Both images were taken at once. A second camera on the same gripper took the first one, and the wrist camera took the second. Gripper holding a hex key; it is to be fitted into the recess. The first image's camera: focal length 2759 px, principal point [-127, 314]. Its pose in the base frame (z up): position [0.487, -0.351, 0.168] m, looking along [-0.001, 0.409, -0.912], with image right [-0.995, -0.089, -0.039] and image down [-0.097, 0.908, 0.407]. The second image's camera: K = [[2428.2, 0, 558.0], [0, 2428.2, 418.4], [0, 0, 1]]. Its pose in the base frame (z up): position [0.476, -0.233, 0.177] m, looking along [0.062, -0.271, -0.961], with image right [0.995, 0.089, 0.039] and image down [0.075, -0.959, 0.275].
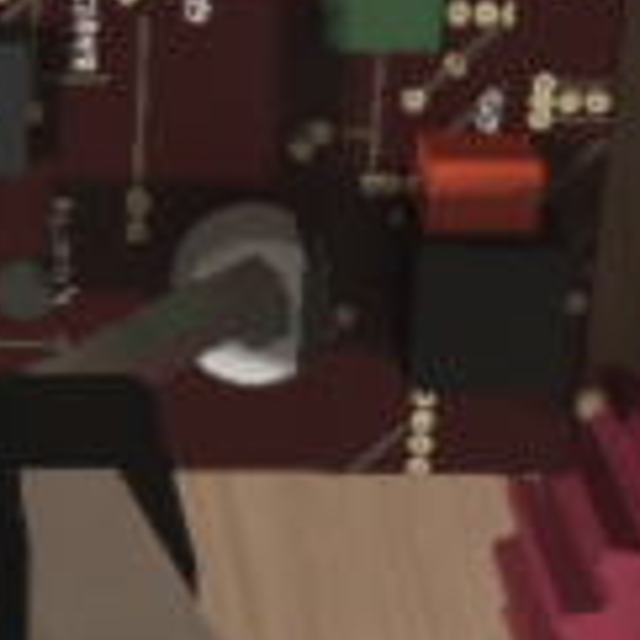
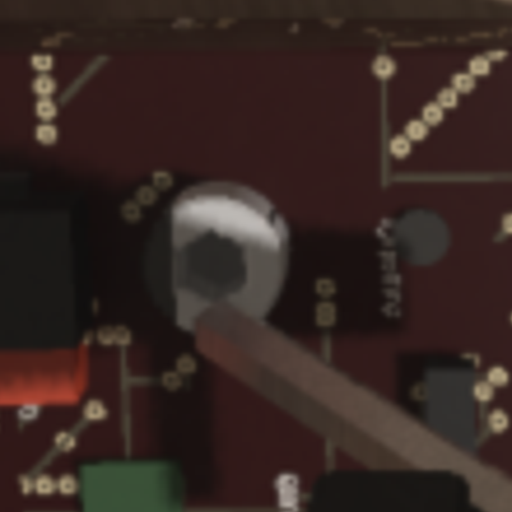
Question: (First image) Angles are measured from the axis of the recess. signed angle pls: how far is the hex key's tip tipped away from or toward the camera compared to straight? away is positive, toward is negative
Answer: +15°
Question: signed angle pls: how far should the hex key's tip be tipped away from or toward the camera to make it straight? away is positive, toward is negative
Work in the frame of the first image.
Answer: -15°
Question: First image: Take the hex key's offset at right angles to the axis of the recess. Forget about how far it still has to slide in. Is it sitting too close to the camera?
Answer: Yes
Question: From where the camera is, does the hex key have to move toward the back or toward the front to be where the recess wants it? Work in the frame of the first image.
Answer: back
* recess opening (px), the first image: [257, 314]
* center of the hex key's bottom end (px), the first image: [255, 287]
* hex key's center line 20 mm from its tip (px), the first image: [112, 365]
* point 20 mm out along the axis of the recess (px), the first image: [285, 445]
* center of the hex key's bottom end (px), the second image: [218, 327]
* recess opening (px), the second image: [212, 267]
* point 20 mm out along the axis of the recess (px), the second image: [184, 330]
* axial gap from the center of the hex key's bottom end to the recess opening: 4.0 mm
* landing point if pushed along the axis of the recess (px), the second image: [223, 315]
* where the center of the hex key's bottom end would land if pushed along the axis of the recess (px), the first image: [250, 264]
